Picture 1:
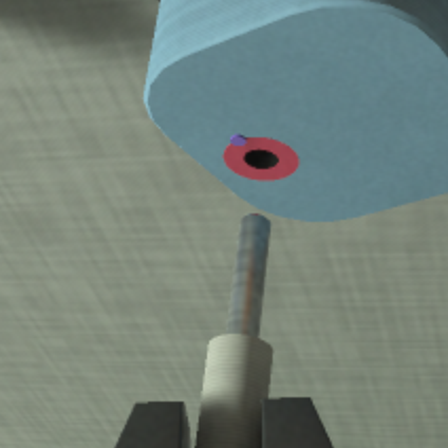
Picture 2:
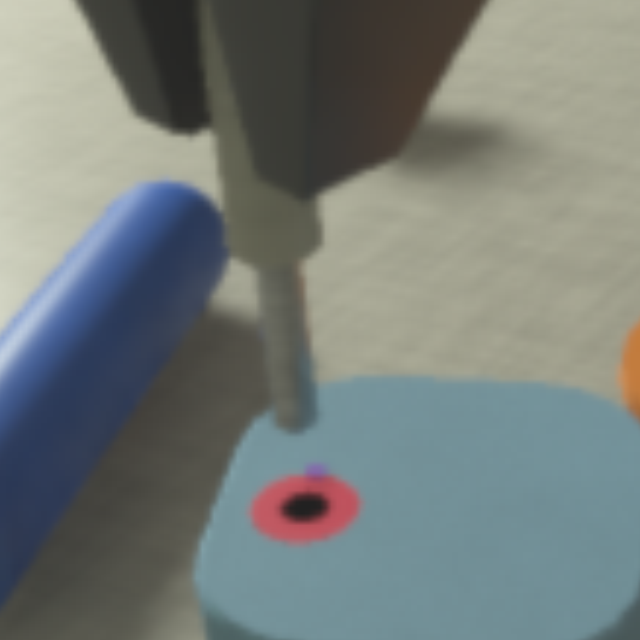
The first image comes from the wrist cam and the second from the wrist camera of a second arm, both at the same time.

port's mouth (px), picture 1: (261, 159)
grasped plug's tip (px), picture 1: (255, 219)
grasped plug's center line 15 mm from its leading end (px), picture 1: (243, 325)
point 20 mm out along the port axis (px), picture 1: (246, 295)
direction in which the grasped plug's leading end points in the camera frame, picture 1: [0.14, -0.86, 0.49]
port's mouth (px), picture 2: (305, 507)
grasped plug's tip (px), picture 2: (297, 424)
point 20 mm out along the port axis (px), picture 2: (282, 319)
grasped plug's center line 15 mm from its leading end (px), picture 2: (279, 275)
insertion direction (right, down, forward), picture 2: [0.05, 0.73, 0.68]
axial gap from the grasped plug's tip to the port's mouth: 9.2 mm
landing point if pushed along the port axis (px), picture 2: (307, 507)
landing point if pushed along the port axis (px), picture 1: (262, 159)
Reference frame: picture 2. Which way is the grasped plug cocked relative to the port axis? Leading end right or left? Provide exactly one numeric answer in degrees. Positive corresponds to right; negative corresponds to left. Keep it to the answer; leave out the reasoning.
0
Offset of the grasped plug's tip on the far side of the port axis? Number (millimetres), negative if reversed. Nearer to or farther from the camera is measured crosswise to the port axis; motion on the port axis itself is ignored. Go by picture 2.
-0.1
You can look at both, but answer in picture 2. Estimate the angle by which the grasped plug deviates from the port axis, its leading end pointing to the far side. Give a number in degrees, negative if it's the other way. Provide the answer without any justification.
0
